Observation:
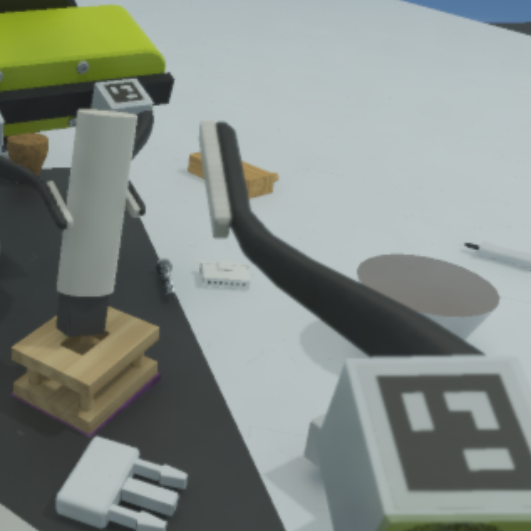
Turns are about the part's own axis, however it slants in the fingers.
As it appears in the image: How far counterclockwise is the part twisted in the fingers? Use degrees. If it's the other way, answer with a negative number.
8

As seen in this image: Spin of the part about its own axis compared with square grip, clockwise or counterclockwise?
counterclockwise

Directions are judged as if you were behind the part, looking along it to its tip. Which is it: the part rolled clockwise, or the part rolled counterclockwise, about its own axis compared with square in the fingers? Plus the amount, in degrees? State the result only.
counterclockwise, 8°
